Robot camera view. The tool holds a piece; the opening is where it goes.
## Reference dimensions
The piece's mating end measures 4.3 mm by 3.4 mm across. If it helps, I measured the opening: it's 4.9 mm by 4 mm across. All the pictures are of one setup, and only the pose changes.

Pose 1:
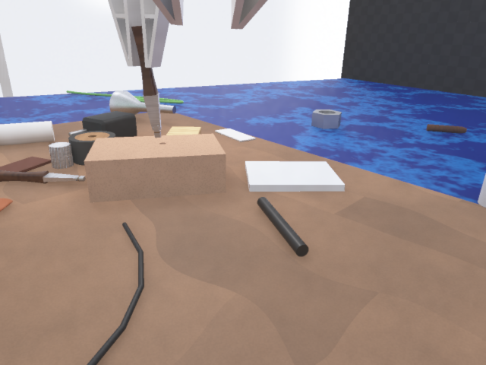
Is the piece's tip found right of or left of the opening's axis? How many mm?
2.7 mm left
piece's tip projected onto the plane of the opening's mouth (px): [159, 154]
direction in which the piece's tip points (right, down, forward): [0.07, 0.90, 0.42]

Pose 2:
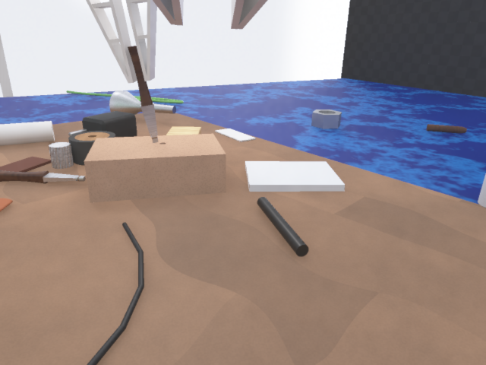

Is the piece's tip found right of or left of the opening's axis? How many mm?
4.9 mm left
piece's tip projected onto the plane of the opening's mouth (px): [155, 142]
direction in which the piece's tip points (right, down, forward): [0.12, 0.91, 0.40]

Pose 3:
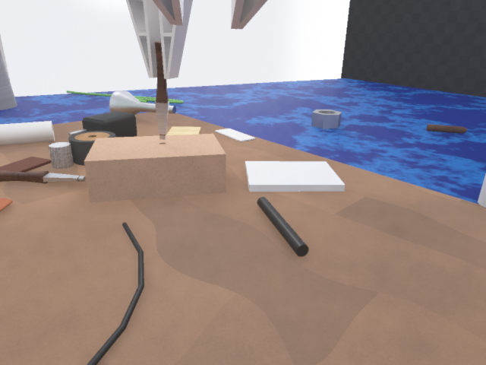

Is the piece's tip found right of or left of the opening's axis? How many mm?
0.1 mm right
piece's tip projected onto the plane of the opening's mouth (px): [162, 142]
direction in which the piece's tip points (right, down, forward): [-0.08, 0.90, 0.43]

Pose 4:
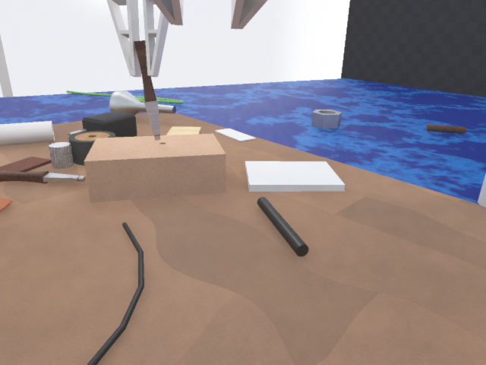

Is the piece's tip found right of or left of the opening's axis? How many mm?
3.2 mm left
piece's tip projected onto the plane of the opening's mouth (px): [158, 144]
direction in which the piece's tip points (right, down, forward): [0.10, 0.94, 0.34]

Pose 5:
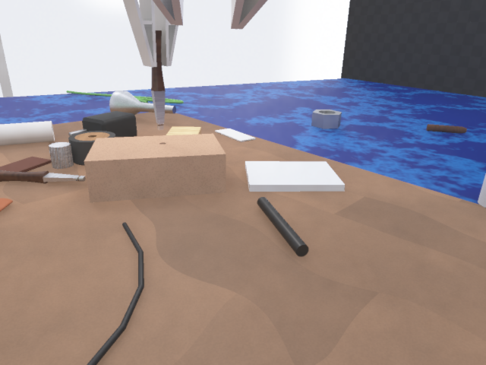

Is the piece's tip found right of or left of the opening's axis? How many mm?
0.7 mm left
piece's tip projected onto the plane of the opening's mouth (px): [161, 142]
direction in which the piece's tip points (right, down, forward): [-0.01, 0.94, 0.33]

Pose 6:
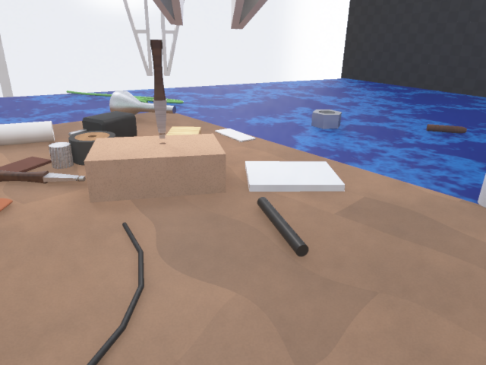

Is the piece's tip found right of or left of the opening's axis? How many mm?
0.0 mm
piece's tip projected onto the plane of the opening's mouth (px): [162, 143]
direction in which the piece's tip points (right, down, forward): [-0.02, 0.93, 0.37]

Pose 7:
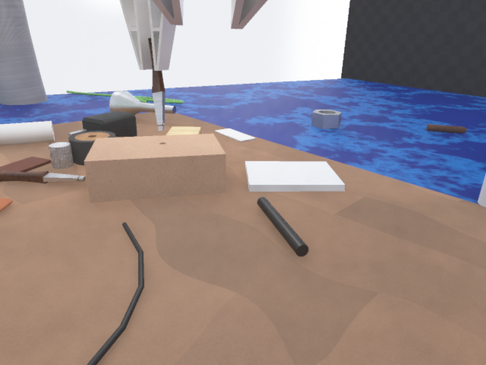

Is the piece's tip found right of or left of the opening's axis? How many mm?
0.4 mm left
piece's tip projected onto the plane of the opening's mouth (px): [162, 141]
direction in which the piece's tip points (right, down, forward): [0.06, 1.00, 0.03]

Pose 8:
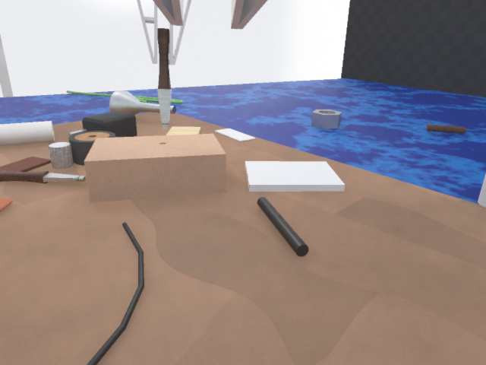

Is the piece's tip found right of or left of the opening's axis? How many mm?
2.6 mm right
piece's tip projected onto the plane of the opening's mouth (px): [166, 143]
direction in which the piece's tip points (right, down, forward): [-0.03, 0.97, 0.25]
